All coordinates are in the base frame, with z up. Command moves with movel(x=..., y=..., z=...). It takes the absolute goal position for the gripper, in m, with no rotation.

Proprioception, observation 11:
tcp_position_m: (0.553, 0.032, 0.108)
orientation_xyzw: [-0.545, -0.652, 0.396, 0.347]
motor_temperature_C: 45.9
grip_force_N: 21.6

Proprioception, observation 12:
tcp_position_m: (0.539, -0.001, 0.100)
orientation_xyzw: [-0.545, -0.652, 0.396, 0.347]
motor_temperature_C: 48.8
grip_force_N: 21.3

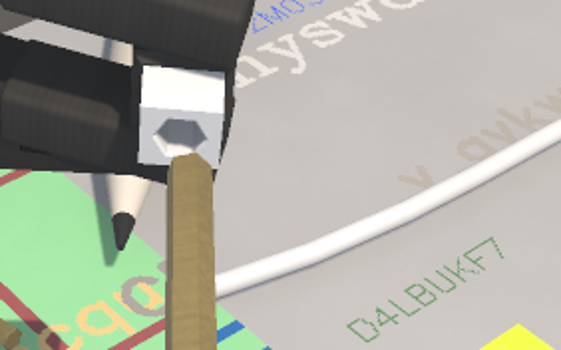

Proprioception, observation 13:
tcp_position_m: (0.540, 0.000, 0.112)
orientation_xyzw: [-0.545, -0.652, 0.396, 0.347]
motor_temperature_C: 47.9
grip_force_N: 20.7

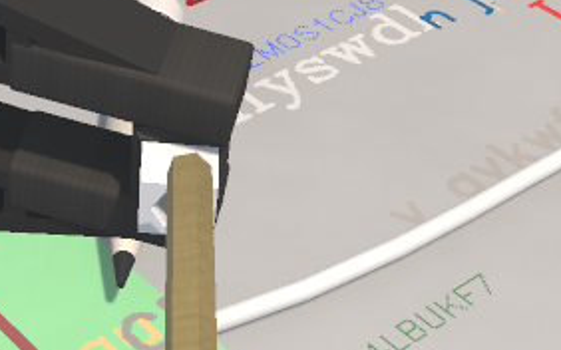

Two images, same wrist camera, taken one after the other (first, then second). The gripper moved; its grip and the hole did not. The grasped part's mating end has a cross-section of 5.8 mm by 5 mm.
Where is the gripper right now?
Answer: (0.540, 0.000, 0.112)
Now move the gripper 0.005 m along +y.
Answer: movel(x=0.540, y=0.005, z=0.112)
